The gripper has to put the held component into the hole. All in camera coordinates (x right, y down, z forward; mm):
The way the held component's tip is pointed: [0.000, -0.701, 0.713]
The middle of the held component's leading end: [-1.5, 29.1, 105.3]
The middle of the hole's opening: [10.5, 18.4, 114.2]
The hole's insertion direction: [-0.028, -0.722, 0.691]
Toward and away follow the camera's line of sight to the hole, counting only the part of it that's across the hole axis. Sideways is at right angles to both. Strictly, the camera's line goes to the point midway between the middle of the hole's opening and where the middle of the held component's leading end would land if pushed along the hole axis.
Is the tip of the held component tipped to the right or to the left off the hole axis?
right

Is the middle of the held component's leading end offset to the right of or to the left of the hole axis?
left

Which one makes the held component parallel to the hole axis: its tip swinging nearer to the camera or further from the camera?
nearer
